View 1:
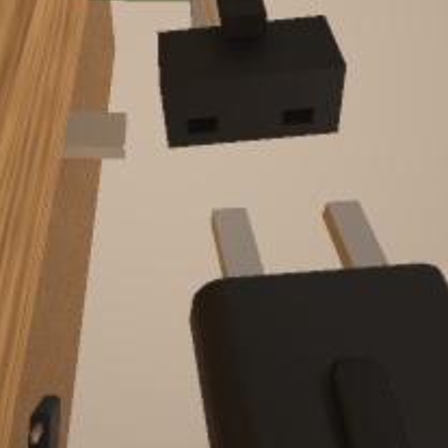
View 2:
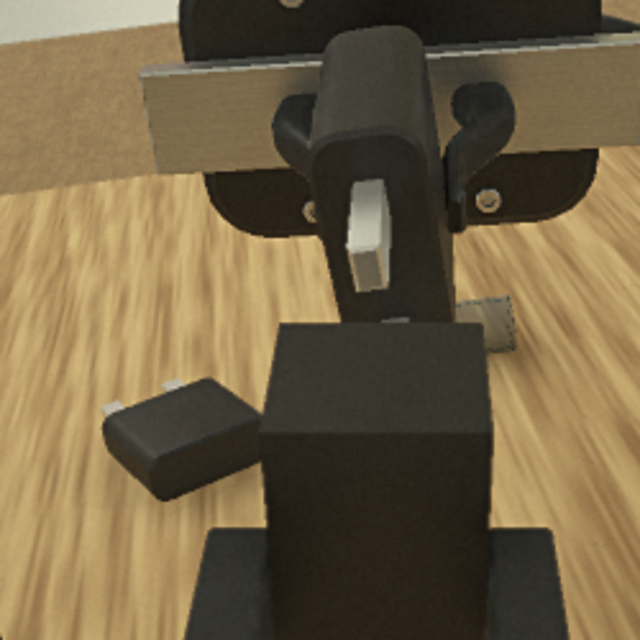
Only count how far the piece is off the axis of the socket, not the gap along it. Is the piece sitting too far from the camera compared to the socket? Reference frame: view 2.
No
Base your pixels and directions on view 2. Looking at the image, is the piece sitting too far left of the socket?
No
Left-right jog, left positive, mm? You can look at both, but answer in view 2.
3 mm
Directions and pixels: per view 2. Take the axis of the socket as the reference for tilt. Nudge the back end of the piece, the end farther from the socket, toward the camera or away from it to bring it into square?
Away from it
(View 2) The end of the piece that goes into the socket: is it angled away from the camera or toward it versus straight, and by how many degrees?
Away from the camera, 5.2°
